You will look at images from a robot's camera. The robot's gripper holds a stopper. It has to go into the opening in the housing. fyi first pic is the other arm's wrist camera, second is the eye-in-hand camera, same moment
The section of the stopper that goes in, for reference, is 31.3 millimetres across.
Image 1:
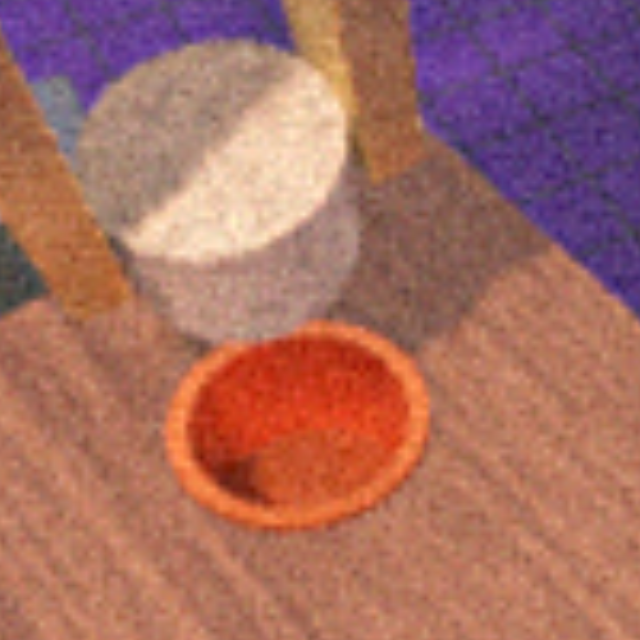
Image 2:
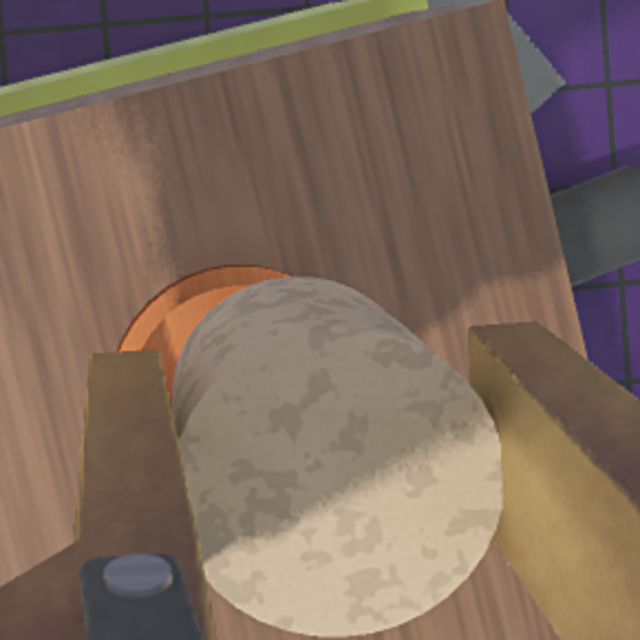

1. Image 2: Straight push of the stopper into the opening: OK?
No. Tilt the stopper's tail end 7 deg to the right and 8 deg toward the top of the picture, pivoting on its leading end. Move the stopper 1.1 mm to the right and 7.8 mm toward the bottom of the picture. Then guide it straight in.
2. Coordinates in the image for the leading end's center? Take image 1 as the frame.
[249, 250]
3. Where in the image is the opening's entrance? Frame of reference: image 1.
[299, 418]
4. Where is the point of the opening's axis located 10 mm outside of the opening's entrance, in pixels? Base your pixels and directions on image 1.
[291, 373]
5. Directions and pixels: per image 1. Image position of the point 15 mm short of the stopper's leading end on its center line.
[225, 184]
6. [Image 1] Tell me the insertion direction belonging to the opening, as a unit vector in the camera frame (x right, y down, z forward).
[-0.03, 0.66, 0.75]
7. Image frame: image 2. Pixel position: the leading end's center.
[294, 394]
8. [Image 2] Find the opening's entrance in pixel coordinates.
[240, 398]
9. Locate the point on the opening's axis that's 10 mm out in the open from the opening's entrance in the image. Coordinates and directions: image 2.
[260, 417]
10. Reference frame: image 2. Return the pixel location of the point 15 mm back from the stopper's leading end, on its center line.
[320, 449]
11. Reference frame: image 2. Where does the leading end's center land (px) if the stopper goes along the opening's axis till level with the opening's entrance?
[233, 343]
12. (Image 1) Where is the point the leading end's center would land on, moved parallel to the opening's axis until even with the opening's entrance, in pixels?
[275, 382]
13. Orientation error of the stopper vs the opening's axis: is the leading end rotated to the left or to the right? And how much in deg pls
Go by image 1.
5 deg right
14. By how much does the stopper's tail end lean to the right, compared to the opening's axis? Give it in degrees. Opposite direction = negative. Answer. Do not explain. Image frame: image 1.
-5
